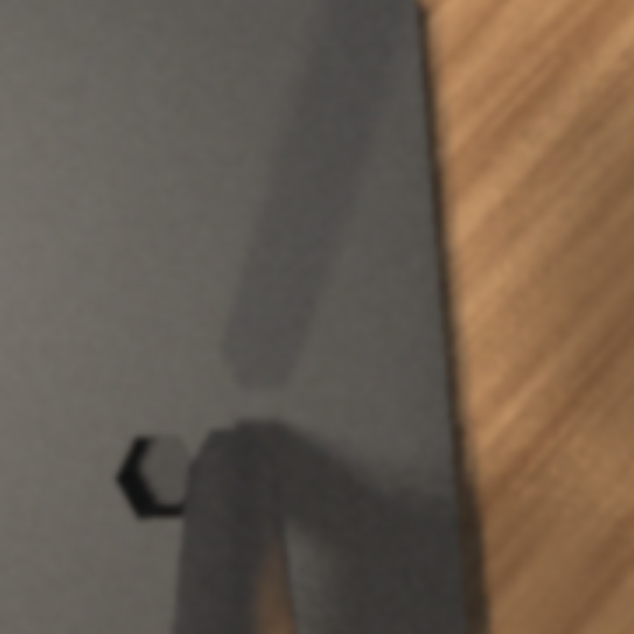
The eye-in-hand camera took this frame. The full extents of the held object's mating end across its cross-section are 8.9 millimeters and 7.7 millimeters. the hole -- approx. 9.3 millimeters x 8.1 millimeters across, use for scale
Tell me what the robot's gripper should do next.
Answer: Swing the held object's rear end 2° right and 6° up in the image, pivoting on its tip. Turn it 2° counterclockwise, as seen from its rear end. Move the held object 7.3 mm left and 1.9 mm down in the image. Then slide it straight in.
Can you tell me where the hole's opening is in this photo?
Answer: [158, 476]
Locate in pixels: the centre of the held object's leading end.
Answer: [232, 470]
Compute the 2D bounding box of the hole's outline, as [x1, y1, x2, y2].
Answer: [116, 434, 200, 519]
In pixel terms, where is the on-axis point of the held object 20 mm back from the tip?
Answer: [233, 525]
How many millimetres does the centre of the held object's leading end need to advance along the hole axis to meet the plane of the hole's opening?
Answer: Can't tell exactly from nearly end-on: roughly 0 to 16 mm. A side view would help.
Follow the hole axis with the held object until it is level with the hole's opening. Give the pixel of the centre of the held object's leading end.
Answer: [228, 456]
